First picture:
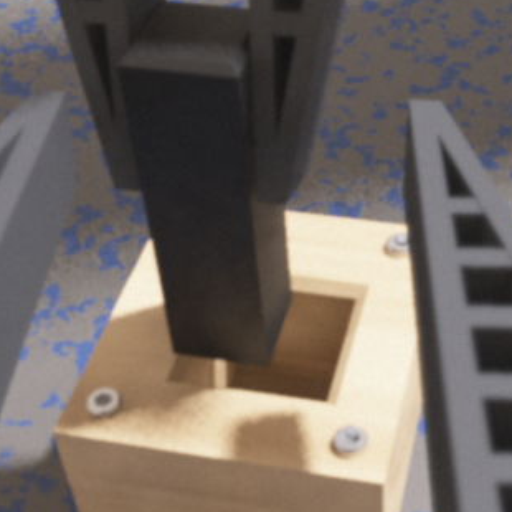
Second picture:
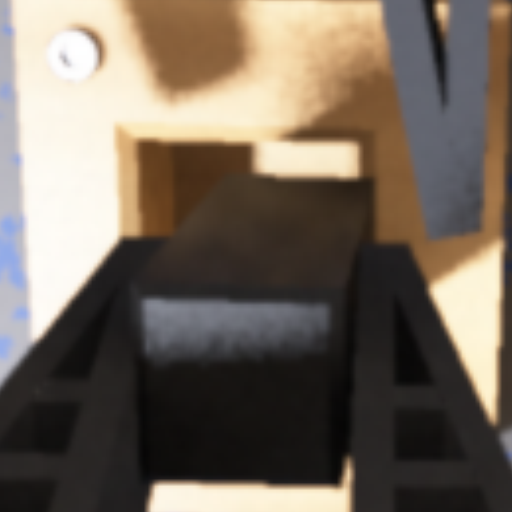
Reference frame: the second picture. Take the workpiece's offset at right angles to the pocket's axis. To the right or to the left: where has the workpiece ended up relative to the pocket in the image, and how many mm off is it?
To the right, 5.5 mm
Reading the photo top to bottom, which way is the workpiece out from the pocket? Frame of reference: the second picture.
Toward the top
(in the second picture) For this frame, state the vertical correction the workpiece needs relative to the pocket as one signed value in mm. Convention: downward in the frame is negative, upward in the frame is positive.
-0.8 mm
